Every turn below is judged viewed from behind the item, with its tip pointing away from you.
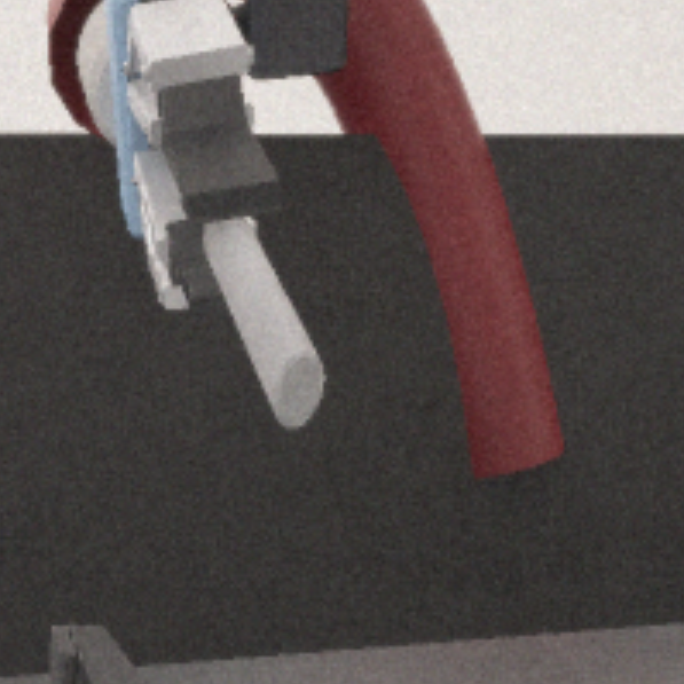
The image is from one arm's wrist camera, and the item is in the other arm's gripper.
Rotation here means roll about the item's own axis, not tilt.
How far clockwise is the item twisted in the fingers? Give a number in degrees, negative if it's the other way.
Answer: -8
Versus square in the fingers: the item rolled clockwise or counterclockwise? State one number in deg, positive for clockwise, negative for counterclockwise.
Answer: -8
